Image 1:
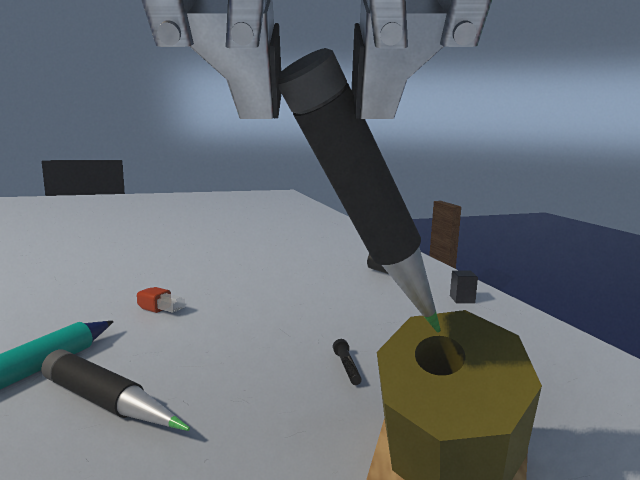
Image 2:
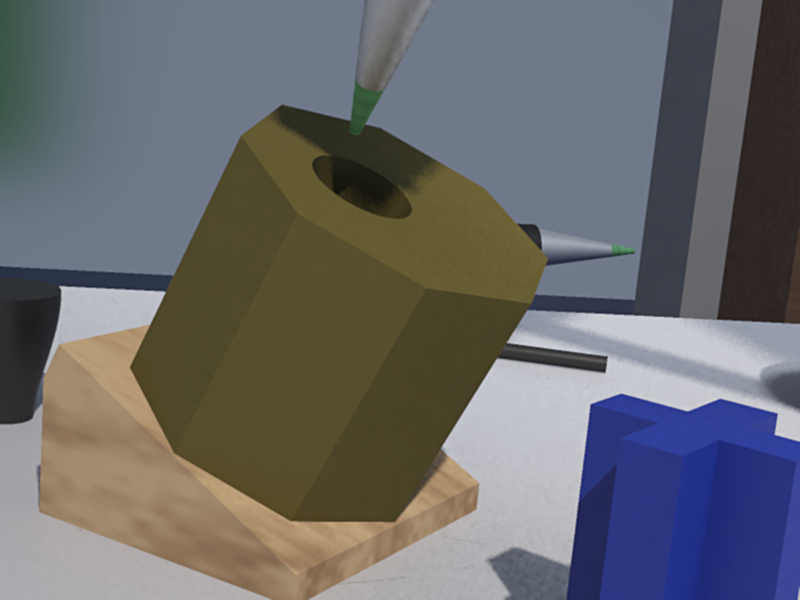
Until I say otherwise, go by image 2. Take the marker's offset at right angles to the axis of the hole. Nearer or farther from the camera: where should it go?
nearer
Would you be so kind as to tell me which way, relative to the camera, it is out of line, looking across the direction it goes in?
Away from the camera
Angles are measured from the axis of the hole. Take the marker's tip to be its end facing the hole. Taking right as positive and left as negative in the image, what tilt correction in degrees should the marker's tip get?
-8°
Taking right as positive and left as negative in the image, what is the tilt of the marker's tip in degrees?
8°
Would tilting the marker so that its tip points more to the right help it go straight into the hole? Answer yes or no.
no
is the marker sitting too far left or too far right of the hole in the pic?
too far left
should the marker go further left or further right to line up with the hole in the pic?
further right
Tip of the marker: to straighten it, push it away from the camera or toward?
Toward
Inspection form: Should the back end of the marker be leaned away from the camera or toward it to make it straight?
The back end should be leaned 18° away from the camera.
